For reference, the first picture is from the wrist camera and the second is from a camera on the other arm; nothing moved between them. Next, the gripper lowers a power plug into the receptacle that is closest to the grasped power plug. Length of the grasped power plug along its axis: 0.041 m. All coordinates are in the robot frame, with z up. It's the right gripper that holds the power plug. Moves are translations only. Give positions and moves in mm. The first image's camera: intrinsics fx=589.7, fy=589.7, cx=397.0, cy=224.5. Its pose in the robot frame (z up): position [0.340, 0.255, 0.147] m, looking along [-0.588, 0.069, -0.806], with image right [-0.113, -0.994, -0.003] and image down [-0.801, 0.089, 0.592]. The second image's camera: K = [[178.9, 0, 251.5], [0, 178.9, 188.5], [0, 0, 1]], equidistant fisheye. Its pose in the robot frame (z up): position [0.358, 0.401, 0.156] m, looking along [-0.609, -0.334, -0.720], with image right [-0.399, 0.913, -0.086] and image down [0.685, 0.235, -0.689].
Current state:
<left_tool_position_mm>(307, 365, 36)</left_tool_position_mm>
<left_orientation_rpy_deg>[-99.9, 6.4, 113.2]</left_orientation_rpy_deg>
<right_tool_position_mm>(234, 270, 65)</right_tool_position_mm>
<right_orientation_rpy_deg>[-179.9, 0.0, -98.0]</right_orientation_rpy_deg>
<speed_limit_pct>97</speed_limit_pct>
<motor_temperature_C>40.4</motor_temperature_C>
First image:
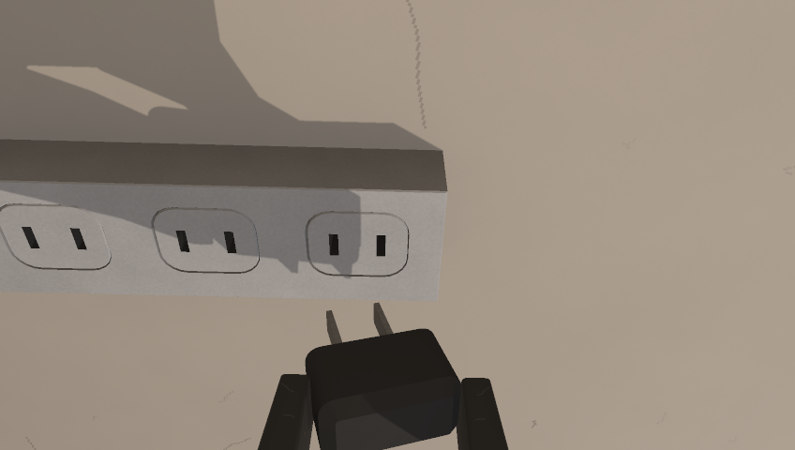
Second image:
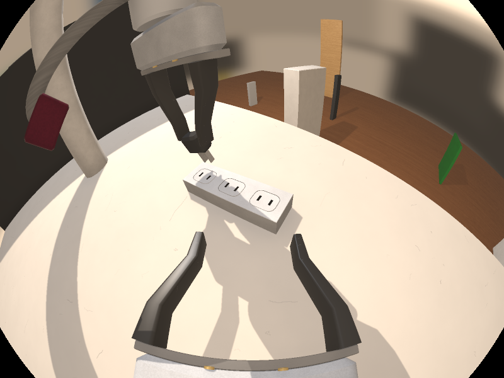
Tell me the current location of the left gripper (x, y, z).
(307, 365, 36)
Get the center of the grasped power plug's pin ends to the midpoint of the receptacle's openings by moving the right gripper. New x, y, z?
(247, 268, 52)
